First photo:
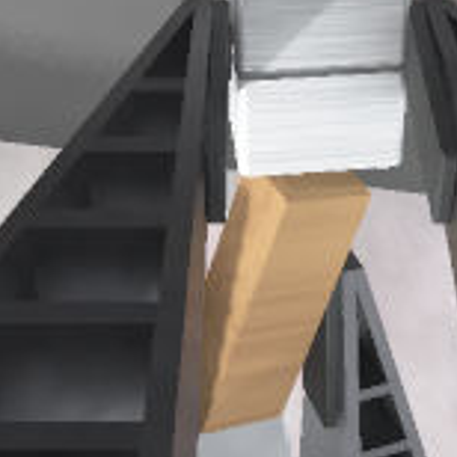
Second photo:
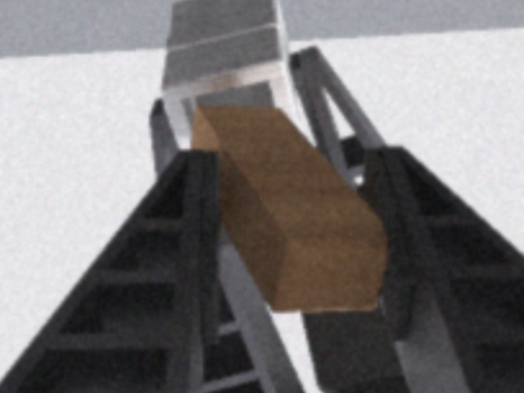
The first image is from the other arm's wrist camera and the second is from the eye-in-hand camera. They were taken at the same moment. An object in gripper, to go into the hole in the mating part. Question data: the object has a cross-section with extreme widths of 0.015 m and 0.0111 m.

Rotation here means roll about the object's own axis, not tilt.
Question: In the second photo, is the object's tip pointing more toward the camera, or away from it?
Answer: away

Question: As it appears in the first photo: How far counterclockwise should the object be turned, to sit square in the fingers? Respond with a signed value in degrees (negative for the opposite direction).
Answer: -10
